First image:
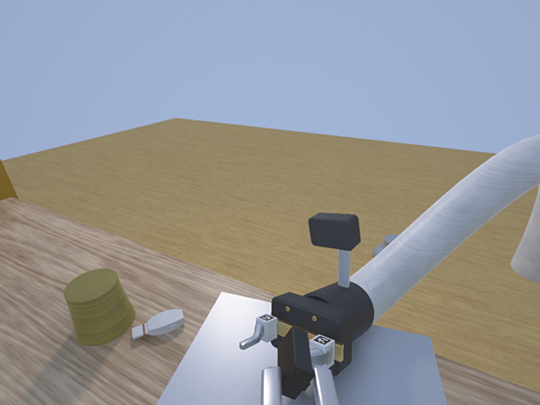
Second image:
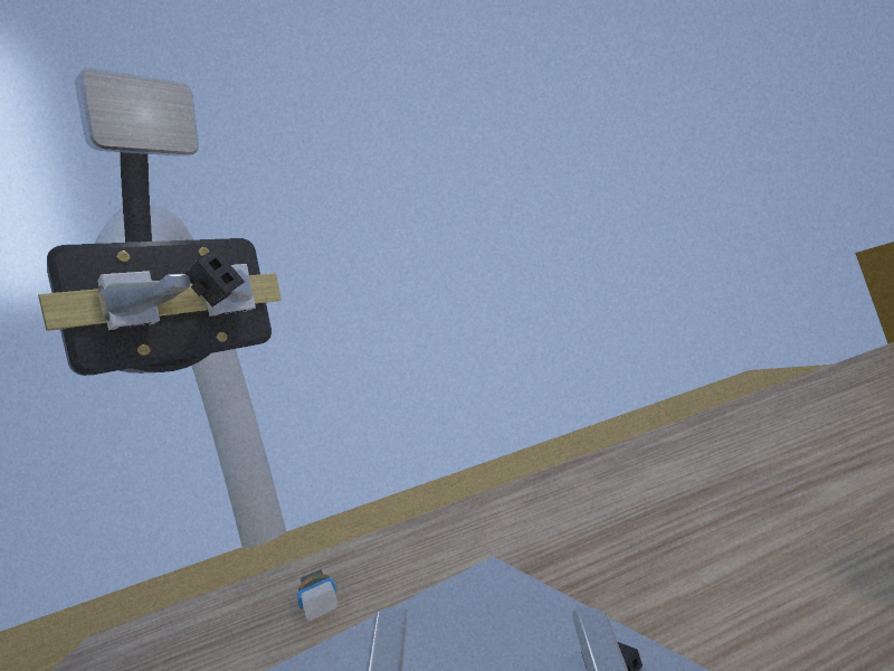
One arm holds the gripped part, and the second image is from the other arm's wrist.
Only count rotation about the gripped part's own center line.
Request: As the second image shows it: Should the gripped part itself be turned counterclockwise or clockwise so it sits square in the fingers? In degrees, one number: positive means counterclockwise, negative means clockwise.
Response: -28

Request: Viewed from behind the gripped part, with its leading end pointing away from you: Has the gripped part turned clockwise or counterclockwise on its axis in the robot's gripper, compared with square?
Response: clockwise

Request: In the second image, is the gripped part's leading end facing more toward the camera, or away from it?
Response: toward

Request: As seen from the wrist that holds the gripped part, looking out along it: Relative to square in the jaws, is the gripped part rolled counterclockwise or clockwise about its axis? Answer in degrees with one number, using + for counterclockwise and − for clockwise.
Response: -28
